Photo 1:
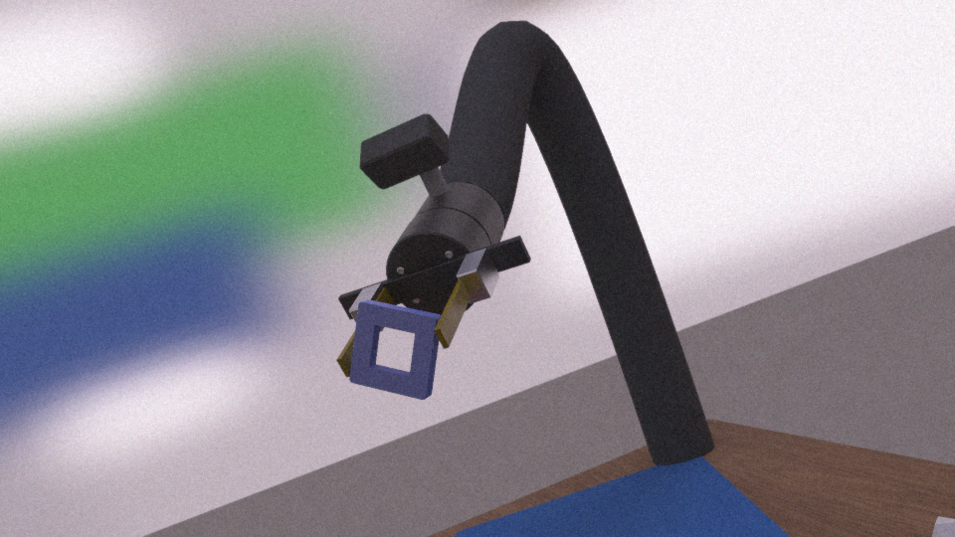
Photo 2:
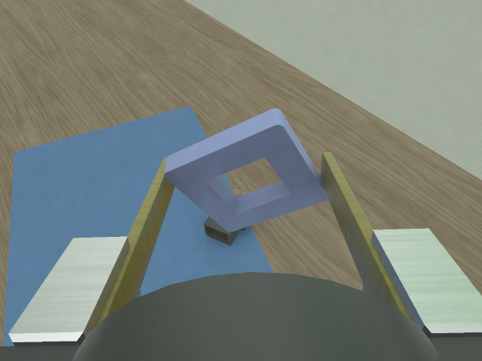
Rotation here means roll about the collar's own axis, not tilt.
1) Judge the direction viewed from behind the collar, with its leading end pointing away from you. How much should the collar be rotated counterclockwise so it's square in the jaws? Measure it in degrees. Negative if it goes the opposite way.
-27.4

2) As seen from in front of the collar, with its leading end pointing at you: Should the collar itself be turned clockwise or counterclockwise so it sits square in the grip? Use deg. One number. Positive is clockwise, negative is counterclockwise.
-27.4

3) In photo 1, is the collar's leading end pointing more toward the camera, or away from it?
Toward
